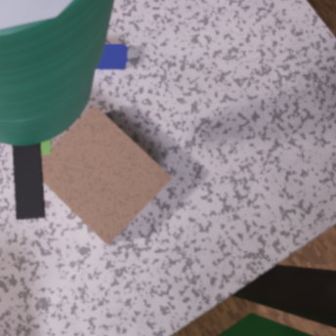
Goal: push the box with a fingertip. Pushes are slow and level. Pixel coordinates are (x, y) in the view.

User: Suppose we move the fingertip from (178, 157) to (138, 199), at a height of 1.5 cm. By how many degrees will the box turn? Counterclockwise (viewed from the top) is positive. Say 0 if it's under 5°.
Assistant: -30
